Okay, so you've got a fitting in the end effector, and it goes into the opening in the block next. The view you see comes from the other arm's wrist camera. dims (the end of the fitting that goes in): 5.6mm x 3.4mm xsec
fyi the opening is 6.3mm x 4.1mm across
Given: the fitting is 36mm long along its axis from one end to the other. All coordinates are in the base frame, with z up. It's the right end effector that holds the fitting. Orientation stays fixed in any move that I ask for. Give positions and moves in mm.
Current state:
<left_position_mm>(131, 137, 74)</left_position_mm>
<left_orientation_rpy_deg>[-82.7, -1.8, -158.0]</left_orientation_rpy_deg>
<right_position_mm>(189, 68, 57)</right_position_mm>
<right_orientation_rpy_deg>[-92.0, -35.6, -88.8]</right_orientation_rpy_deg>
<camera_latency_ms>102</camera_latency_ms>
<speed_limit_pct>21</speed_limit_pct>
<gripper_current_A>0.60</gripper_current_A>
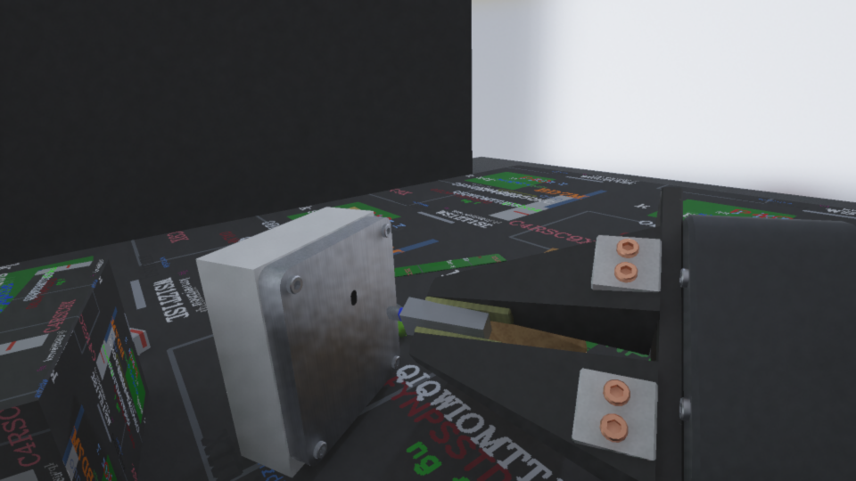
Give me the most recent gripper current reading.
0.60 A
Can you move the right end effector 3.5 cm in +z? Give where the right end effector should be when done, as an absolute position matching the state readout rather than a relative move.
(189, 68, 92)
